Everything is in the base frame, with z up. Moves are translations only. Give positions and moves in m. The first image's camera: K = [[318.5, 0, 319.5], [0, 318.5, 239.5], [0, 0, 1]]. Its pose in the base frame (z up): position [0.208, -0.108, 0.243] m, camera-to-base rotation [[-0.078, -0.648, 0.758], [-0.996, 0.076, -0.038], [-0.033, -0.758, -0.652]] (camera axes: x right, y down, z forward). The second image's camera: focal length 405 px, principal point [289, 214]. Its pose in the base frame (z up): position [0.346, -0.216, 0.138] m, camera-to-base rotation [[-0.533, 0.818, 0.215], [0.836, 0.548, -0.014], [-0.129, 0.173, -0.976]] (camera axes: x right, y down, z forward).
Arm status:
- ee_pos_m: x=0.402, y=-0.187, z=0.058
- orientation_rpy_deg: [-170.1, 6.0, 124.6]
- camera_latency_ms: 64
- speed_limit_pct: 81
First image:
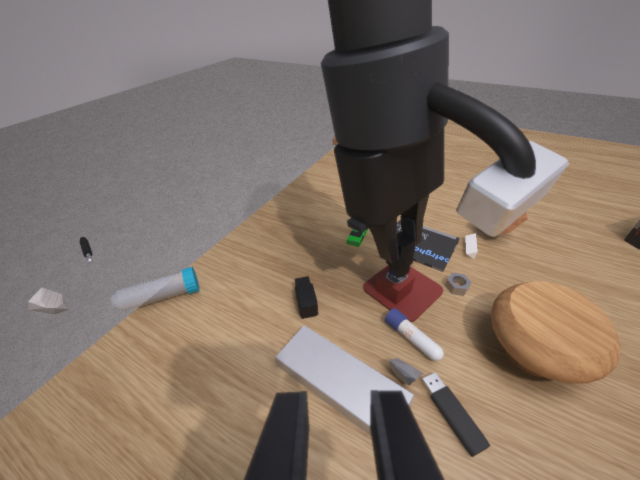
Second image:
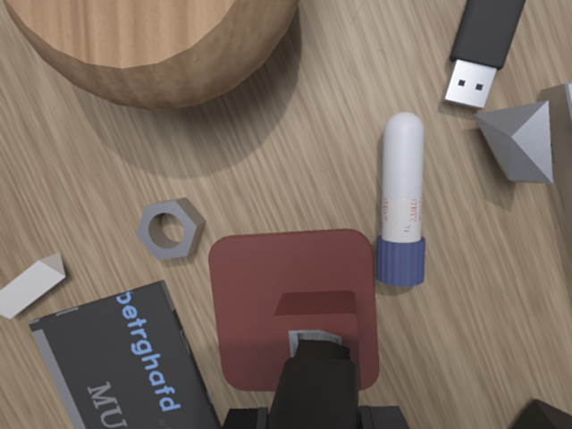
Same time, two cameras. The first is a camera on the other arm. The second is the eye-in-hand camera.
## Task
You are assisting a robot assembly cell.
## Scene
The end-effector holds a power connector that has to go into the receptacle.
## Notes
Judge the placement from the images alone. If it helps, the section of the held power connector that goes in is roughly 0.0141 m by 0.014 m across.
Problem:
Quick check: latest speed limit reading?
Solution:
81%
